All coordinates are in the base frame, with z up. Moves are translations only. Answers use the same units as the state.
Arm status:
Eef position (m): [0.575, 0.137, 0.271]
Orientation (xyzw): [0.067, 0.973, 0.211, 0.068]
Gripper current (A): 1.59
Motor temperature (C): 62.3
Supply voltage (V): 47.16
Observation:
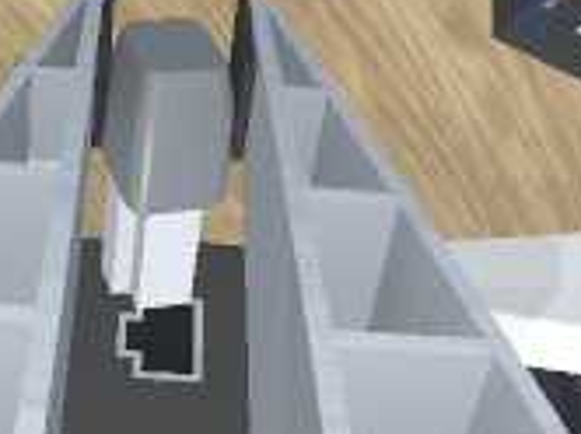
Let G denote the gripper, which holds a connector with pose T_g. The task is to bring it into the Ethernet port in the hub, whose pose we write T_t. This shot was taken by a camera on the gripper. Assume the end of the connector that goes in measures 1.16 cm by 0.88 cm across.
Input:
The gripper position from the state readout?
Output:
[0.575, 0.137, 0.271]
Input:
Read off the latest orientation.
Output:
[0.067, 0.973, 0.211, 0.068]
